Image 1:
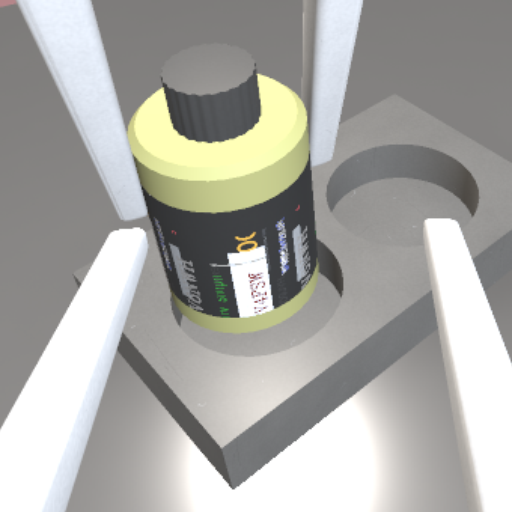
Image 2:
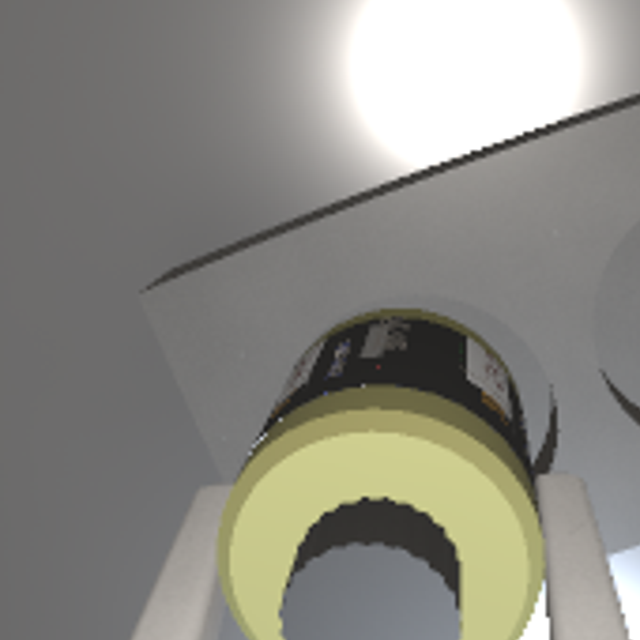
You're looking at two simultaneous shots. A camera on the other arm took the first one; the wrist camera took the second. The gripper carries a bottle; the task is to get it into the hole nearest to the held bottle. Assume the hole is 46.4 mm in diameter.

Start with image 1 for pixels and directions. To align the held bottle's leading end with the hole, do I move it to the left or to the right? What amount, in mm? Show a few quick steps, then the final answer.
Leading end at [245, 278], hole at [257, 285]
Gap along the axis ≈ 1.6 mm
Pushed straight in, it lands at [246, 282]
Its miss has a component of 10.5 px to the left
Scale that way ≈ 3.75 px/mm
Offset = 10.5 / 3.75 = 2.8 mm
Answer: Right, 2.8 mm

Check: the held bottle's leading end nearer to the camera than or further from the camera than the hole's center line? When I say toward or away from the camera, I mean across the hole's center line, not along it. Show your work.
Image 1: leading end at [245, 278], hole at [257, 285]
Image 2: leading end at [402, 422], hole at [418, 431]
Let g be the gap along the axis, d the offset away from image 1's camera, and s the offset to the right in image 1
s ≈ -2.8 mm
In image 1 it looks 2.3 mm out along the axis: 0.66 g + 0.75 d + 0.01 s = 2.3
In image 2 it looks -1.1 mm out along the axis: 0.34 g - 0.94 d + 0.03 s = -1.1
Solving: g = 1.6 mm, d = 1.7 mm
Answer: Further
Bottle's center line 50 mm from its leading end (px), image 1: [219, 130]
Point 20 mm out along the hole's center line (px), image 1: [249, 232]
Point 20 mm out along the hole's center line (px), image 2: [412, 476]
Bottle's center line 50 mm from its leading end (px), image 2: [380, 558]
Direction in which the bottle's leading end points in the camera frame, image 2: [-0.02, -0.36, 0.93]
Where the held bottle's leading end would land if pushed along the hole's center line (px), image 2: [403, 419]
